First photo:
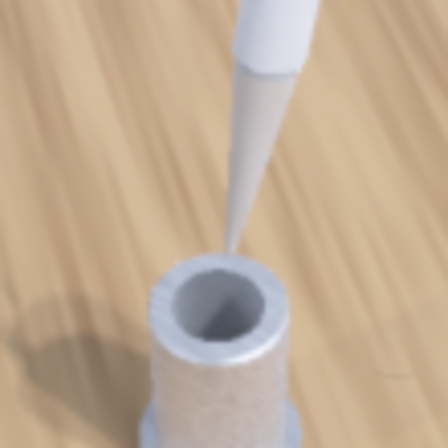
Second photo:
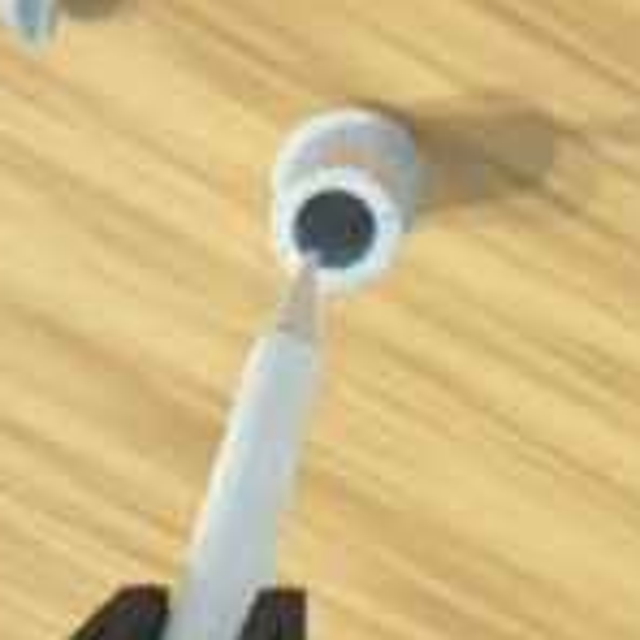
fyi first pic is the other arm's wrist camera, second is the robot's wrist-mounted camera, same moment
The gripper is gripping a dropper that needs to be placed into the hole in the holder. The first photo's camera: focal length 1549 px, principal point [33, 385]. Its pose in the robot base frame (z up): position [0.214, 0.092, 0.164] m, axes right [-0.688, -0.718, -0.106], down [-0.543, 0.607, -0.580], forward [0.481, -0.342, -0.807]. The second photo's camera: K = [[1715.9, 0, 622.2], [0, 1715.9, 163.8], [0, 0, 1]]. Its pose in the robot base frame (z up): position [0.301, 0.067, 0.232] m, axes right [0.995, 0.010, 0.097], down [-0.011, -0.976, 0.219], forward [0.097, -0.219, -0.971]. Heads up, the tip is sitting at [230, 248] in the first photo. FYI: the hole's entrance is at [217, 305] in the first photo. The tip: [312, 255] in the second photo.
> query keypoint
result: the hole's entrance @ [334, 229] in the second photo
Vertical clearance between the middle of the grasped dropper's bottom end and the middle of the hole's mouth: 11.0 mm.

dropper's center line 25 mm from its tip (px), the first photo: [269, 52]
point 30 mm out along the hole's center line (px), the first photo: [214, 107]
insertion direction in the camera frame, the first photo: [0.11, 0.58, 0.81]
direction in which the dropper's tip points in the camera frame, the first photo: [-0.05, 0.65, 0.76]
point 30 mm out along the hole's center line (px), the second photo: [315, 304]
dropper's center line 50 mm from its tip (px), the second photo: [246, 501]
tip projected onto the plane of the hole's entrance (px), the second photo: [319, 230]
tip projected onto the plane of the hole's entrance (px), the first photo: [230, 313]

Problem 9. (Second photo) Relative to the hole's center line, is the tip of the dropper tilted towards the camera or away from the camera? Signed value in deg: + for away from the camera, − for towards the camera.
-10.0

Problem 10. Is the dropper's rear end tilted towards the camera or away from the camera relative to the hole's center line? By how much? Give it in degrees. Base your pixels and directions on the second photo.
away, 10.0°

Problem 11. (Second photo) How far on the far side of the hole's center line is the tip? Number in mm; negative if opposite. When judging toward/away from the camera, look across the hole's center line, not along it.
0.5
